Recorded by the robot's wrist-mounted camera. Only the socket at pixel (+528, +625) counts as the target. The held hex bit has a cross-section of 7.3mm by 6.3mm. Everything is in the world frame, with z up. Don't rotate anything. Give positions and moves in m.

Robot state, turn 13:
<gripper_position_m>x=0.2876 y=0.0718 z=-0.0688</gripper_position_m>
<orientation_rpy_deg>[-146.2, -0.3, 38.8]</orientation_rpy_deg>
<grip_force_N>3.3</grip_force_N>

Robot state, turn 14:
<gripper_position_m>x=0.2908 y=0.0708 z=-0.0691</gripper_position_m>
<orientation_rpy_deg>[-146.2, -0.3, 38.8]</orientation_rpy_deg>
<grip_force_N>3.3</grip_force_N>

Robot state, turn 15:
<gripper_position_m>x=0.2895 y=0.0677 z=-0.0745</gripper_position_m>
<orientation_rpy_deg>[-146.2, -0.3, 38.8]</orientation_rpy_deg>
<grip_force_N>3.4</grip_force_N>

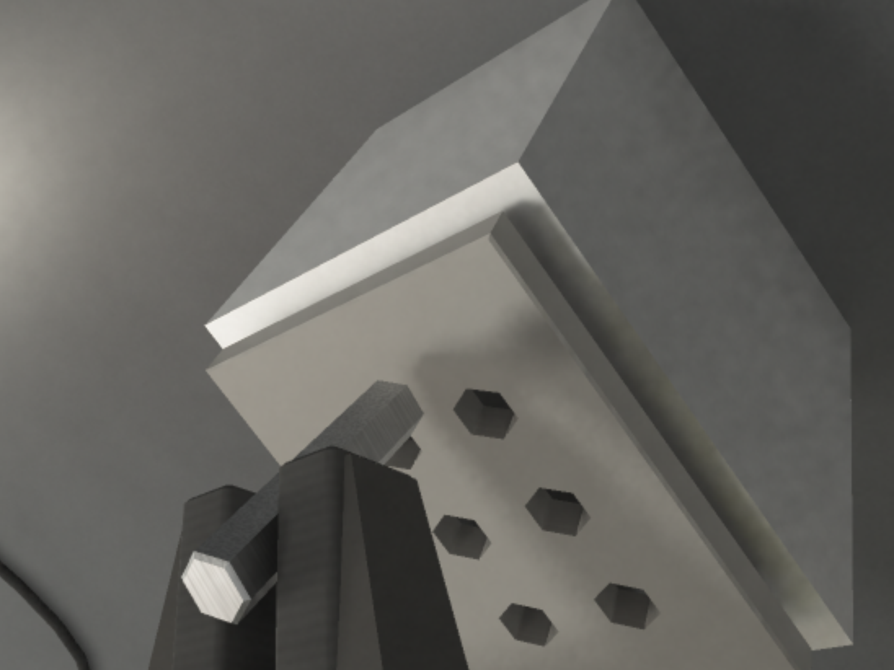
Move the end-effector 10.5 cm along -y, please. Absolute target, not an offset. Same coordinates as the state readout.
x=0.2895 y=-0.0373 z=-0.0745
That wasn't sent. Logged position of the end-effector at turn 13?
x=0.2876 y=0.0718 z=-0.0688
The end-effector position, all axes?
x=0.2895 y=0.0677 z=-0.0745
